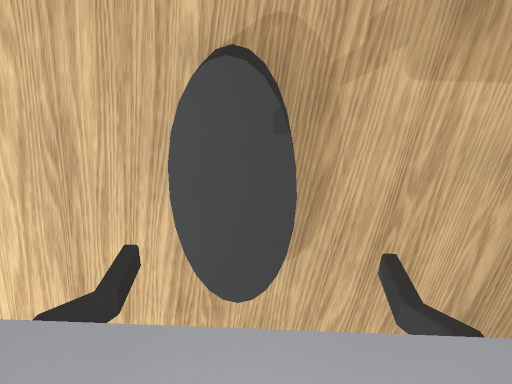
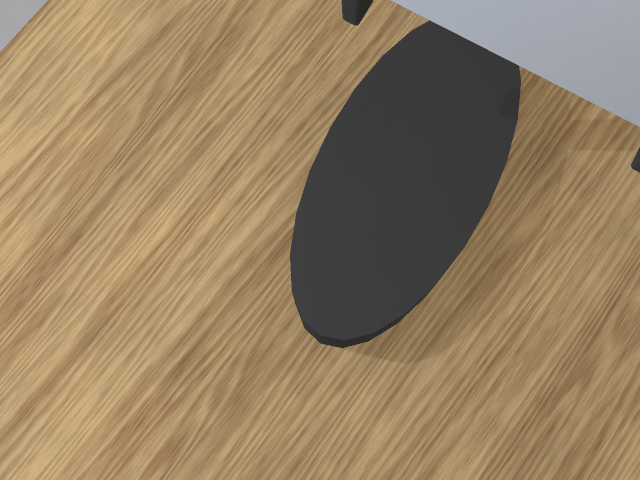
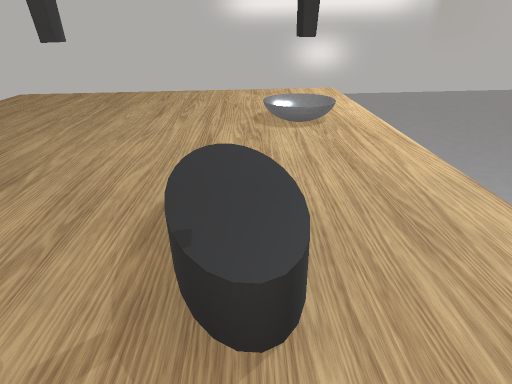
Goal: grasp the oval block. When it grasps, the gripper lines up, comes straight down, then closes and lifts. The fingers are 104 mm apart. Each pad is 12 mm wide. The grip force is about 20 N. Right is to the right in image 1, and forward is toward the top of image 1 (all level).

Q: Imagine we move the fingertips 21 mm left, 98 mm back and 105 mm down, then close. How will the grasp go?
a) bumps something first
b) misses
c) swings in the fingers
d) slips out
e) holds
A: d

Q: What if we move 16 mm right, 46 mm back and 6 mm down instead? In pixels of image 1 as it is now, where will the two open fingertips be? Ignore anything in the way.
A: (186, 325) and (396, 333)

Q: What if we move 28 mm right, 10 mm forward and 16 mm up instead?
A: (197, 261) and (466, 271)

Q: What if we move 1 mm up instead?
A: (139, 257) and (380, 265)

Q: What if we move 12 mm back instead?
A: (143, 277) and (376, 286)
